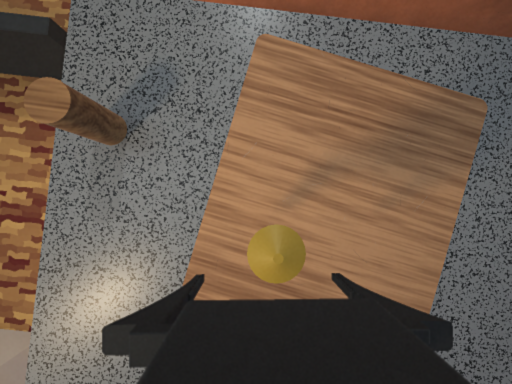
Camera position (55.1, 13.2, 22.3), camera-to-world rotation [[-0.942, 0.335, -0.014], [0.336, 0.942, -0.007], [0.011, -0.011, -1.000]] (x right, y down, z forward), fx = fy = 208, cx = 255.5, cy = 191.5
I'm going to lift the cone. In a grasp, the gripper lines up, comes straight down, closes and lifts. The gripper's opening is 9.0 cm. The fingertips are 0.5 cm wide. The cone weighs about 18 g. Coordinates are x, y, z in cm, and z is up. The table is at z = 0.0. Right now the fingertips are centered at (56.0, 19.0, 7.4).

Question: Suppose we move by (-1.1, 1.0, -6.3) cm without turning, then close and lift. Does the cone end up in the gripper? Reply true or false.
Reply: false
